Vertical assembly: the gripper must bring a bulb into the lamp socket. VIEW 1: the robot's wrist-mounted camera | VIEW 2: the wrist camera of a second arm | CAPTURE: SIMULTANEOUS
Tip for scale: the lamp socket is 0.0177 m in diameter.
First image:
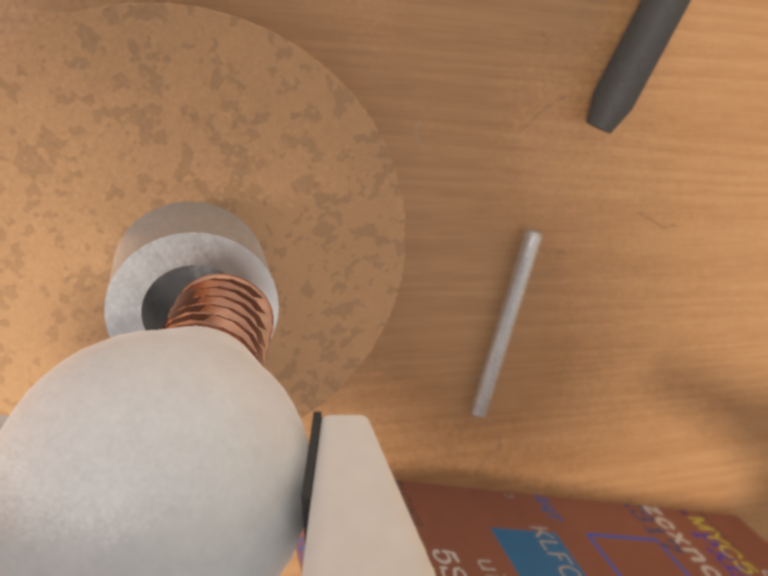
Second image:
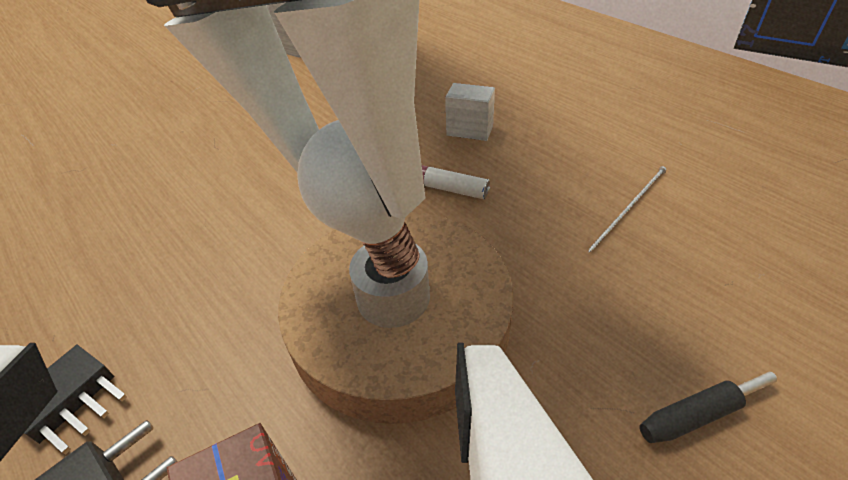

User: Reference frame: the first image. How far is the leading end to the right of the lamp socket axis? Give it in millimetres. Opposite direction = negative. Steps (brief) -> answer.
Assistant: Leading end at [226, 314], lamp socket at [194, 312]
Gap along the axis ≈ 4.7 mm
Pushed straight in, it lands at [224, 303]
Its miss has a component of 30.2 px to the right
Scale that way ≈ 5.89 px/mm
Offset = 30.2 / 5.89 = 5.1 mm
Answer: 5.1

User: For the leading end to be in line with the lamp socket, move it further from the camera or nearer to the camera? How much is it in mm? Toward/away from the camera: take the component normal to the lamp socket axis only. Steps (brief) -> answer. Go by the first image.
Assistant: The first image: leading end at [226, 314], lamp socket at [194, 312]
The second image: leading end at [398, 262], lamp socket at [388, 265]
Let g be the gap along the axis, d the offset away from the first image's camera, and s the offset to the right in the first image
s ≈ 5.1 mm
In the first image it looks 0.9 mm out along the axis: 0.41 g + 0.91 d - 0.05 s = 0.9
In the second image it looks 0.6 mm out along the axis: 0.67 g - 0.47 d - 0.58 s = 0.6
Solving: g = 4.7 mm, d = -0.9 mm
Answer: further, 0.9 mm

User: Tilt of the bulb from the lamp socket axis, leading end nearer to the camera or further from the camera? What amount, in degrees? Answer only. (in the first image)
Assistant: nearer, 6 deg

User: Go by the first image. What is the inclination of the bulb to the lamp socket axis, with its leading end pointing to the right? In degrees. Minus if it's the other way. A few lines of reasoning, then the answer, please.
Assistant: Leading end at [226, 314]
30 mm back along its center line: [178, 434]
If it were straight, that would be at [243, 410]
The difference has a component of 67.9 px to the left
At about 7.98 px/mm, that's 67.9 / 7.98 = 8.5 mm
Its back end leans asin(8.5 / 30) = 16° that way, so its leading end points to the right
Answer: 16

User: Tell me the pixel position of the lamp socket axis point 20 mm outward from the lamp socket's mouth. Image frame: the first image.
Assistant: [199, 367]

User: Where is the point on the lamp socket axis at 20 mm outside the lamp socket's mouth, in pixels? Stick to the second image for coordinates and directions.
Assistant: [382, 227]

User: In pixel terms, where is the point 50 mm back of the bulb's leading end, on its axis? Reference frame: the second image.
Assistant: [340, 145]

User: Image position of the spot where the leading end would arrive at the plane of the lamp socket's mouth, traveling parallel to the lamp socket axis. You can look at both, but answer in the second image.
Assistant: [399, 270]

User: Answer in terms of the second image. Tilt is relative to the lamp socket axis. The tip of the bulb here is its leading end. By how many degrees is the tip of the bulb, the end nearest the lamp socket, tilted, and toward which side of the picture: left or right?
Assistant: 15° to the right

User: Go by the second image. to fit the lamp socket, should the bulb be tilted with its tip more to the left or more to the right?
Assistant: left

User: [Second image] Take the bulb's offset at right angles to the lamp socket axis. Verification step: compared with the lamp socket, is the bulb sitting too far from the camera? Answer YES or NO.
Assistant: NO

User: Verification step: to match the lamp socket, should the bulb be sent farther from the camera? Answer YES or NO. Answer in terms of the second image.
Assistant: YES
